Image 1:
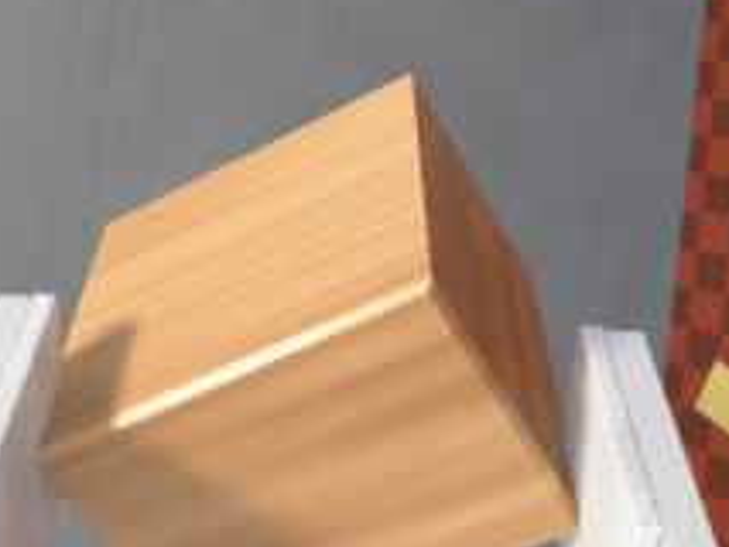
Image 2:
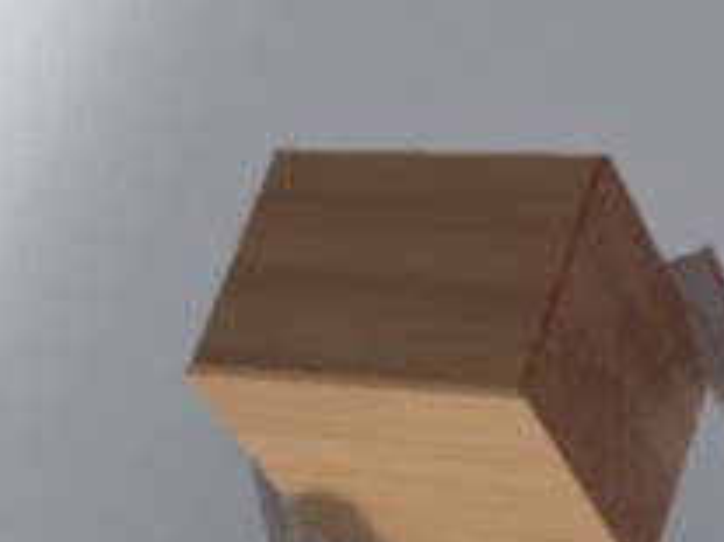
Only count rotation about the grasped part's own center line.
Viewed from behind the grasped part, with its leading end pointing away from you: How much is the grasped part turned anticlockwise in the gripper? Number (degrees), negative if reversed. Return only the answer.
32.0

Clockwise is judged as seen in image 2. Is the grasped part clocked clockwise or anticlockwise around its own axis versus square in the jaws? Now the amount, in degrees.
Clockwise, 32.0 deg

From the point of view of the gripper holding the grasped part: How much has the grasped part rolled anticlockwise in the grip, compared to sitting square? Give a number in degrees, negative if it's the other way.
32.0

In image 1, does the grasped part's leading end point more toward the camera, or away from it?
Away
